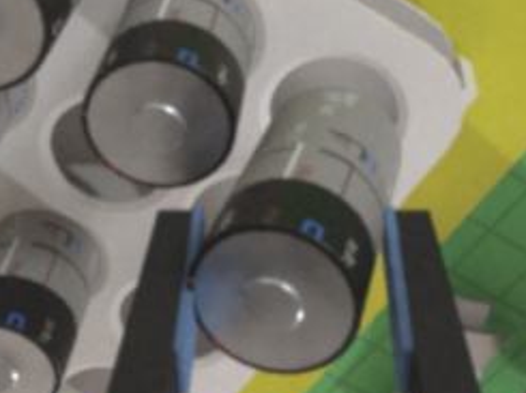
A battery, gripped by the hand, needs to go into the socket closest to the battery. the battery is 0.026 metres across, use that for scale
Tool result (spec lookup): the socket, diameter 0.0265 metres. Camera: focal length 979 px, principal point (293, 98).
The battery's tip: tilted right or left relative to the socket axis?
Right
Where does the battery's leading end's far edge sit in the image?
(330, 209)
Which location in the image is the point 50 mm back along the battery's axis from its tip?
(272, 302)
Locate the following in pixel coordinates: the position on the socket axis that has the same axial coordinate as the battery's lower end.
(332, 159)
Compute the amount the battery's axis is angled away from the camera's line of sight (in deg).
28.1°
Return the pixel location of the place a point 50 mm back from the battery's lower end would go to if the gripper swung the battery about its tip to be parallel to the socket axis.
(328, 336)
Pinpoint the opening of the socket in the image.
(333, 116)
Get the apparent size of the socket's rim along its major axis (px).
130 px
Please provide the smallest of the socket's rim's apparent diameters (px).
111 px
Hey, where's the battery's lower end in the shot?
(333, 149)
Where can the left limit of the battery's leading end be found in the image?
(266, 142)
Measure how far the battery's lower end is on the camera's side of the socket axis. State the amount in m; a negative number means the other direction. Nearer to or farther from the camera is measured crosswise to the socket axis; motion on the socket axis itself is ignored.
0.002
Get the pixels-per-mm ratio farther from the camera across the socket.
4.2
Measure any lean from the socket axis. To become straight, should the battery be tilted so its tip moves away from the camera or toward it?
It should be tilted so its tip moves toward the camera.
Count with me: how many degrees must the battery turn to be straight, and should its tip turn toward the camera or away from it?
6.0 degrees, toward the camera.
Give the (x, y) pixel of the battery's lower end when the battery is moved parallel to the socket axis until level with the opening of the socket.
(334, 107)
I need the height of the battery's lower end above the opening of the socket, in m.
0.016 m
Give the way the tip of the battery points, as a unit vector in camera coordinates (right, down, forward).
[0.21, -0.39, 0.90]
